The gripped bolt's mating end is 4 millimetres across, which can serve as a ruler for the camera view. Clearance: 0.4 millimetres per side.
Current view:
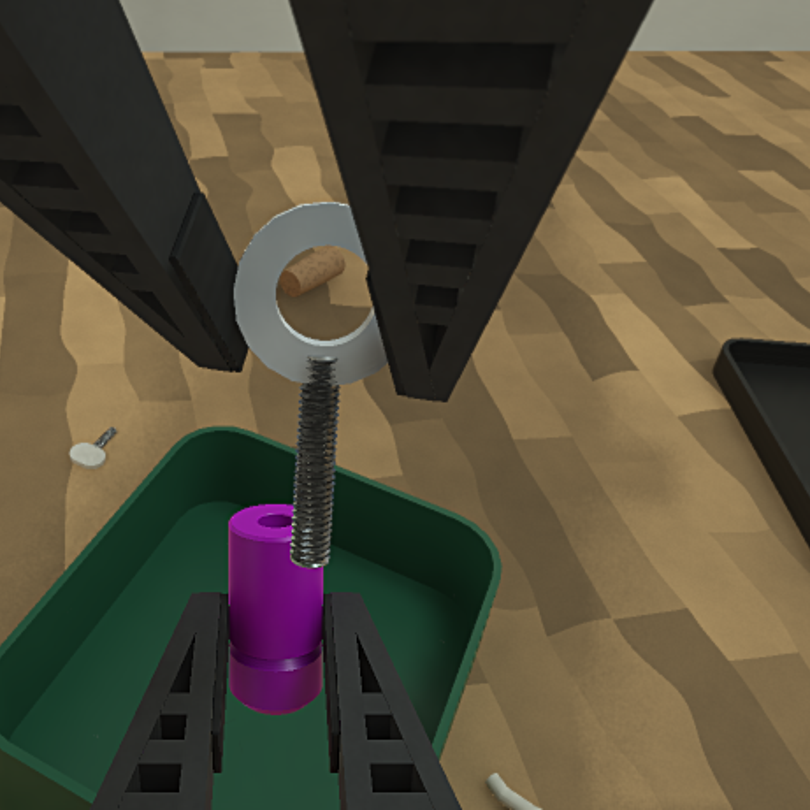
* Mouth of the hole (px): (275, 520)
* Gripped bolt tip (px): (309, 559)
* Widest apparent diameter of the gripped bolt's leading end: 39 px
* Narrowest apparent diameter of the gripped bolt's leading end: 17 px
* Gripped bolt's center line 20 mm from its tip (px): (321, 363)
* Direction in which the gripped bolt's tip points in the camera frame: [-0.05, 0.99, 0.15]
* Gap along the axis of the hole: 6.5 mm
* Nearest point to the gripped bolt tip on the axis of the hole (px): (275, 471)
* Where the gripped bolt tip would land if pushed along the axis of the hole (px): (309, 621)
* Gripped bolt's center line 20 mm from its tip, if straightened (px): (310, 361)
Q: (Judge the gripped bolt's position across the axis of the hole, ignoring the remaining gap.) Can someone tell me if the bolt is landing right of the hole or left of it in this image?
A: It's landing right of it.
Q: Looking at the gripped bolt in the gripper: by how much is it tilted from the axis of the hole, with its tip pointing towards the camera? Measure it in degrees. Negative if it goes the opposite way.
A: -2
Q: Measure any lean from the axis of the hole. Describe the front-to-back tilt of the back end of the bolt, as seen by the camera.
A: Leaning toward the camera
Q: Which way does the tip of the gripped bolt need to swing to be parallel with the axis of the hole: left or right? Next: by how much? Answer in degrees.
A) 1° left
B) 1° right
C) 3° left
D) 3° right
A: D
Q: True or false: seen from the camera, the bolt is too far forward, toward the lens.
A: True
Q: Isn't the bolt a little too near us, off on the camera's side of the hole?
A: Yes
